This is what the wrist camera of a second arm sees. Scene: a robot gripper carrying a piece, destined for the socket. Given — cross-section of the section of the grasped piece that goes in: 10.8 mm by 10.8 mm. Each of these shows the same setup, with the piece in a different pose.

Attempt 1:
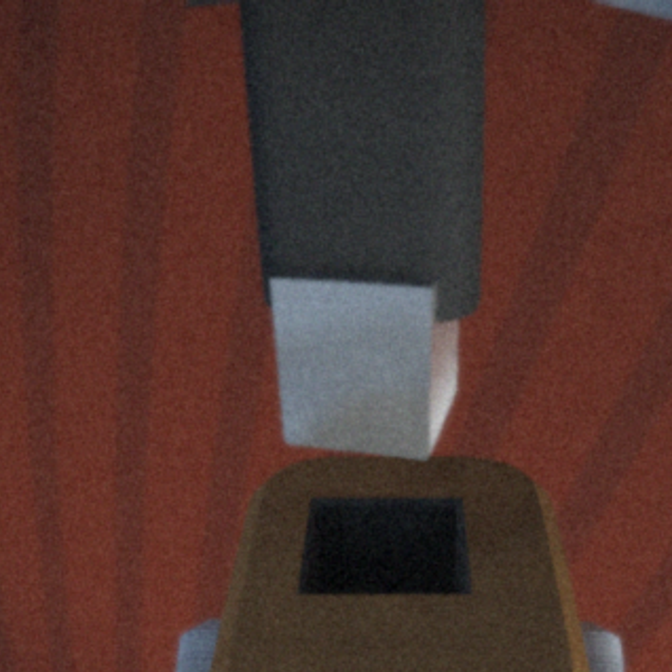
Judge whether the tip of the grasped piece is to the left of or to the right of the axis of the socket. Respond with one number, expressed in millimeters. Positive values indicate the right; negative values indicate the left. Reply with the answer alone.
-0.7
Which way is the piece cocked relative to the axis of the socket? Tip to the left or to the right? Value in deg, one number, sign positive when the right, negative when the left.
0
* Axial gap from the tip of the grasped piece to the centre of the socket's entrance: 10.4 mm

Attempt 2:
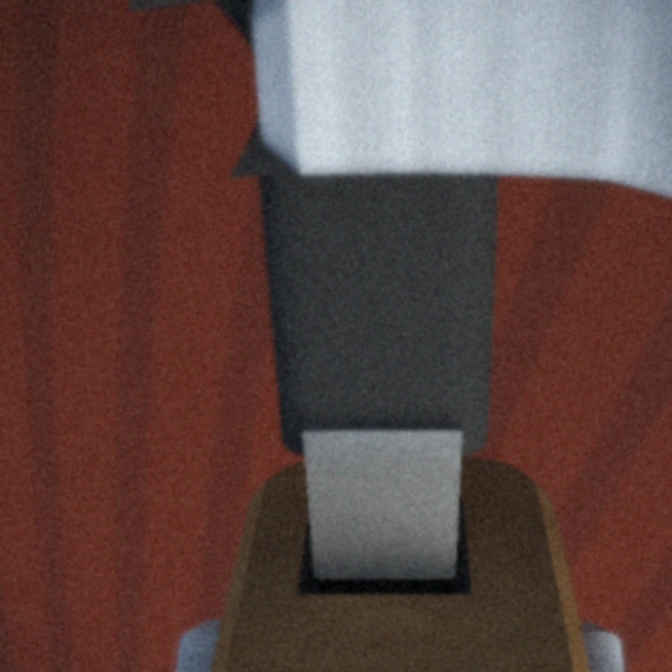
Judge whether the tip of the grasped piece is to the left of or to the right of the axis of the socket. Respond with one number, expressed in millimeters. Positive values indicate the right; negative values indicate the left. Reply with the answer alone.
0.0
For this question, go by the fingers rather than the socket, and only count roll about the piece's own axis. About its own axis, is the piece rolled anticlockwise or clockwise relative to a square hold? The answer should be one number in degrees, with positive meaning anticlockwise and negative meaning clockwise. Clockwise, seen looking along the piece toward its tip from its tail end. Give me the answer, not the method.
0
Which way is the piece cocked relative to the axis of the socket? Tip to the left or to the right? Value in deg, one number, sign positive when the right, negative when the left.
0
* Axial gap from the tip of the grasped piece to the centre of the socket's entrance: 0.3 mm

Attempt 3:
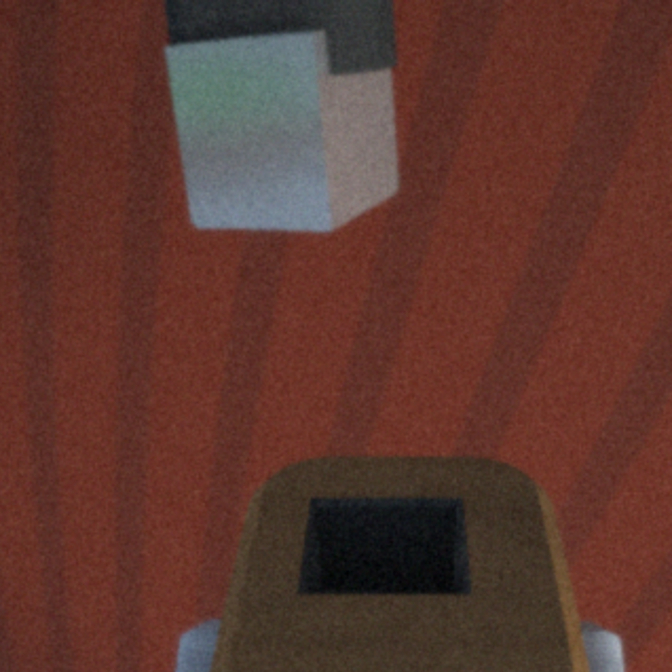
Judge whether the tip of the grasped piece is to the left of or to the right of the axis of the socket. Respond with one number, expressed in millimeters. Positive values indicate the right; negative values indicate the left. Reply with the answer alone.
-5.5
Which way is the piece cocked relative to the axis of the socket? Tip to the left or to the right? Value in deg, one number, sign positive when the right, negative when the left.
2
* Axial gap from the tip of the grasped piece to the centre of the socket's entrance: 26.6 mm

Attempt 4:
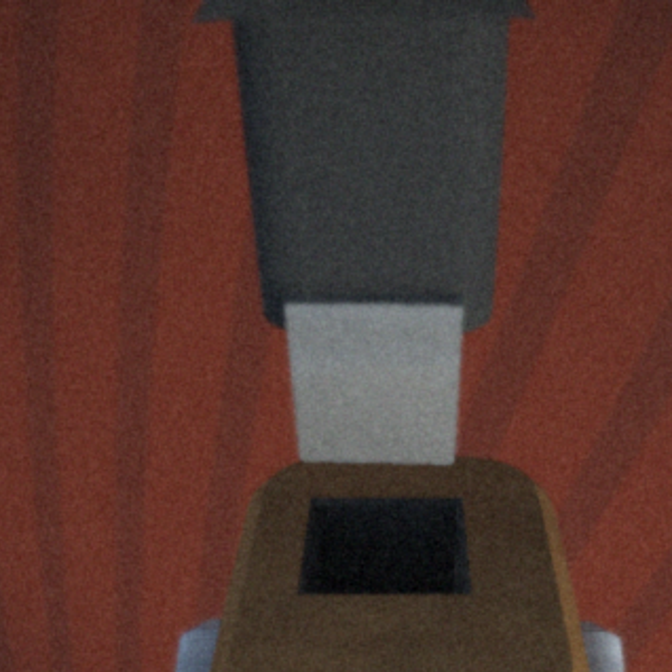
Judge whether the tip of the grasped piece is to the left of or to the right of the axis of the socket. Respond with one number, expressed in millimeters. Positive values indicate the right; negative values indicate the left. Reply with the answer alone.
-0.3
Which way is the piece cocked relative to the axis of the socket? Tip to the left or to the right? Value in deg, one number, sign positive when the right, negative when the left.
0
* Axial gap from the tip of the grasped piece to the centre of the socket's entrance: 11.4 mm

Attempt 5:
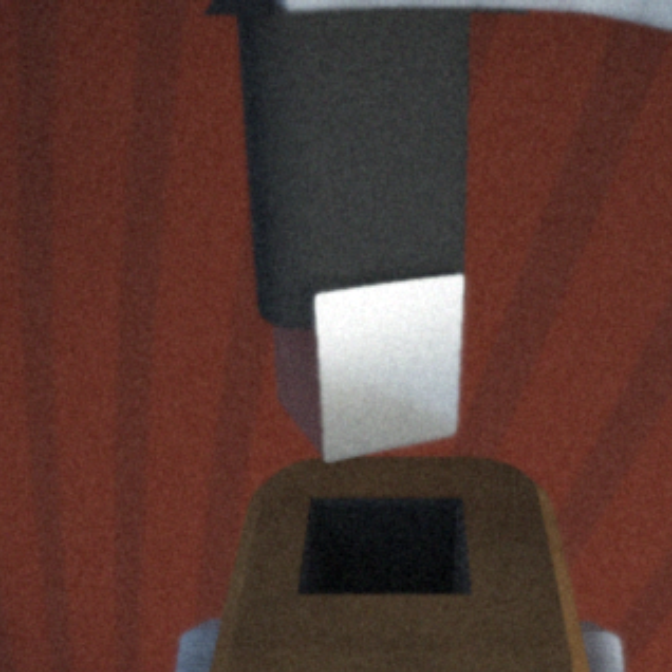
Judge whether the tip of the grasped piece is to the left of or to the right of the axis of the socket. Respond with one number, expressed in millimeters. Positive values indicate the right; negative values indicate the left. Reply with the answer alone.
-1.5
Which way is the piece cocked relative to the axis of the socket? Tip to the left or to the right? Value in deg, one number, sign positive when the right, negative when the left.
-1
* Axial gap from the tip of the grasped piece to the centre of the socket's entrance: 9.2 mm

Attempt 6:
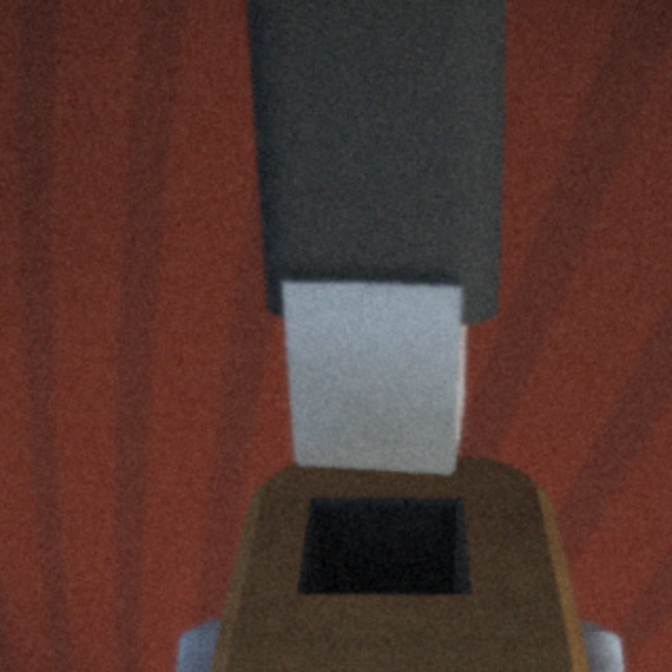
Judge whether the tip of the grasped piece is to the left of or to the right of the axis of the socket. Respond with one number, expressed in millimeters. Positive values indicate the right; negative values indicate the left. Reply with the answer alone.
0.0
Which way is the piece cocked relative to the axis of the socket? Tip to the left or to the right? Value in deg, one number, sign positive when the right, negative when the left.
0
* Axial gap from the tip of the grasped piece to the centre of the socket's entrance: 11.4 mm

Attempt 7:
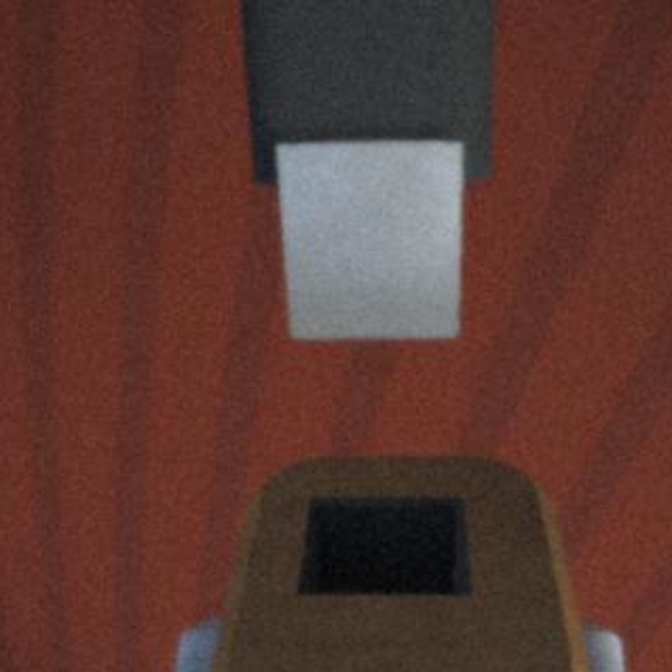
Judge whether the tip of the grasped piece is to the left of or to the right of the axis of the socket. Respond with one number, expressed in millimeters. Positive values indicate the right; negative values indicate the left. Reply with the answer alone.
-0.4
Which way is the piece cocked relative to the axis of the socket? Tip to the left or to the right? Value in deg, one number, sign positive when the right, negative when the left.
0
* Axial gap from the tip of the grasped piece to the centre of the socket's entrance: 20.1 mm

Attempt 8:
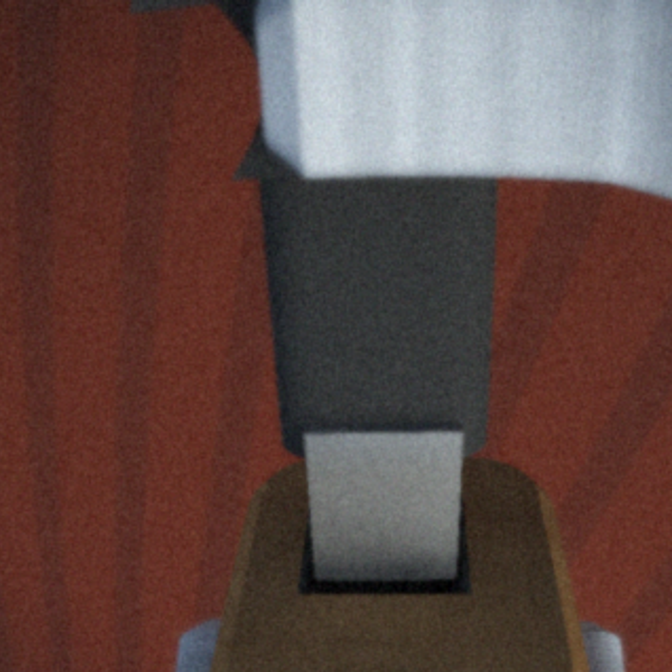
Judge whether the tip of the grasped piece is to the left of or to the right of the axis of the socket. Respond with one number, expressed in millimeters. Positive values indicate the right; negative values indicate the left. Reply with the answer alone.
0.0
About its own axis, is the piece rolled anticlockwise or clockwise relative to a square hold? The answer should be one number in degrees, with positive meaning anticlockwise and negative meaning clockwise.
0
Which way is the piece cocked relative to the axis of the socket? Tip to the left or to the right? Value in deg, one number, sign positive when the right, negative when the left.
0
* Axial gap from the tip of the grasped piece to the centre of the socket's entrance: 0.1 mm
